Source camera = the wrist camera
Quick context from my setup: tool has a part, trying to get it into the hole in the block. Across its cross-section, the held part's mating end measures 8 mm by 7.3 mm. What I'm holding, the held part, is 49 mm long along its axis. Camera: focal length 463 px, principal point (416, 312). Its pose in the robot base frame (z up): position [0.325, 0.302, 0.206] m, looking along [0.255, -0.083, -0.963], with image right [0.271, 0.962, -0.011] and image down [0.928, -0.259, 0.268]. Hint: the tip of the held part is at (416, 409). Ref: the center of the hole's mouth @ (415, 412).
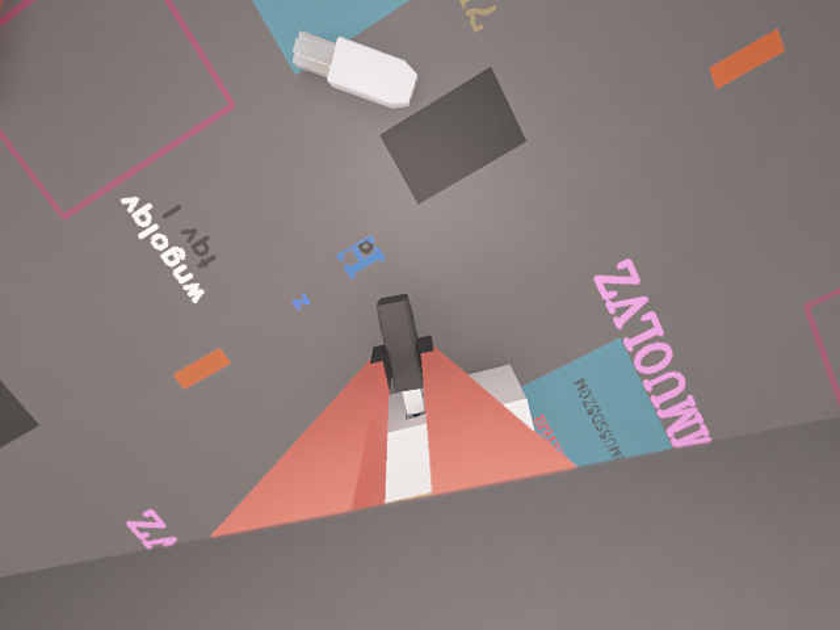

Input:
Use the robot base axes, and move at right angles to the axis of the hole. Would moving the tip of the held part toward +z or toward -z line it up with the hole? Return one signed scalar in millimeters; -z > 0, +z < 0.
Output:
0.9
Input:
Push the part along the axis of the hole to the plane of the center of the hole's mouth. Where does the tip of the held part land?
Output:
(417, 412)
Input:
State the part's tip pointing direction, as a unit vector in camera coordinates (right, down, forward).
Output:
[0.20, 0.95, 0.26]
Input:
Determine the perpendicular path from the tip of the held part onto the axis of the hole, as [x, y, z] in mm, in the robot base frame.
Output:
[0.0, -1.0, -0.9]
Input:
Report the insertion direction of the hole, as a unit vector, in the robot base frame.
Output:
[1.00, 0.00, 0.00]
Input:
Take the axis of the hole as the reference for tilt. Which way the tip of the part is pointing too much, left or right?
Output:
It points too much to the left.
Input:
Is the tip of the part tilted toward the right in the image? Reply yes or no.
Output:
no
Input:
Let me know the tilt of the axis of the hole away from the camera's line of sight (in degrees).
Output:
64 degrees
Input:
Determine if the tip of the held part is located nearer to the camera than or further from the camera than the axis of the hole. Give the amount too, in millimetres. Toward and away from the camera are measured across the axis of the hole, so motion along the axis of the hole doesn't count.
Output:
nearer, 1.1 mm
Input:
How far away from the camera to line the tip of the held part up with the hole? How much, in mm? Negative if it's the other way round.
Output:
1.1
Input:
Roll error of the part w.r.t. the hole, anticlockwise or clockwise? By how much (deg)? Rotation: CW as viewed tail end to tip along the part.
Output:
Hard to tell from this view: somewhere between 23 degrees clockwise and 10 degrees anticlockwise. A closer look or another angle would help.
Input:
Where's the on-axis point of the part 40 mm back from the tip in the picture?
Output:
(397, 321)
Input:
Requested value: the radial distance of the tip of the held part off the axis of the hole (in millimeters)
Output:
1.4 mm
